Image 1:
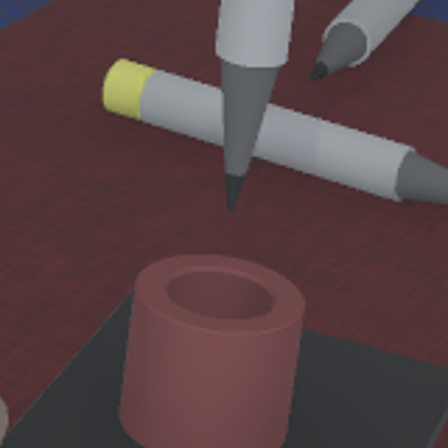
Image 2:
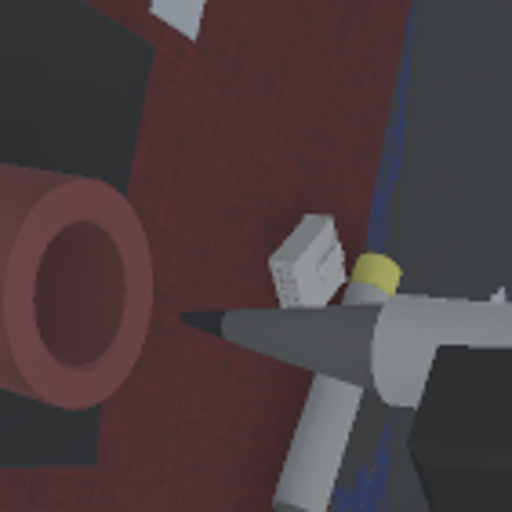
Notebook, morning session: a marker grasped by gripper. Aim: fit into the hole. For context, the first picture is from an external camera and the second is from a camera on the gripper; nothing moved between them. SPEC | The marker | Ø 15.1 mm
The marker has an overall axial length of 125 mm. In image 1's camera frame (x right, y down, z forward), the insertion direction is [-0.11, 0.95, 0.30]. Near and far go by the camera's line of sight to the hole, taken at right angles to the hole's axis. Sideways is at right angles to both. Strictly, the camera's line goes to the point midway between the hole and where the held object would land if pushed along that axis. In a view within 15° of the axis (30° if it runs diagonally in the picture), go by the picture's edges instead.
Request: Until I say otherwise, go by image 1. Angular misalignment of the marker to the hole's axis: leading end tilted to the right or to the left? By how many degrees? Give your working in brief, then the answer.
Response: Leading end at [230, 209]
30 mm back along its center line: [247, 77]
If it were straight, that would be at [248, 78]
The difference has a component of 0.9 px to the left
At about 4.8 px/mm, that's 0.9 / 4.8 = 0.2 mm
Its back end leans asin(0.2 / 30) = 0° that way
Final answer: 0 deg
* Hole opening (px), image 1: [220, 292]
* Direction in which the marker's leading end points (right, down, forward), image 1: [-0.11, 0.95, 0.28]
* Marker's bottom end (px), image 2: [181, 316]
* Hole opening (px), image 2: [86, 295]
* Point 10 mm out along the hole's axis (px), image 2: [133, 306]
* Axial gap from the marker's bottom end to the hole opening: 19.5 mm
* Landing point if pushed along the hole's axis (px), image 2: [85, 295]
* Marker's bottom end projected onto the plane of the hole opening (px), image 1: [219, 292]
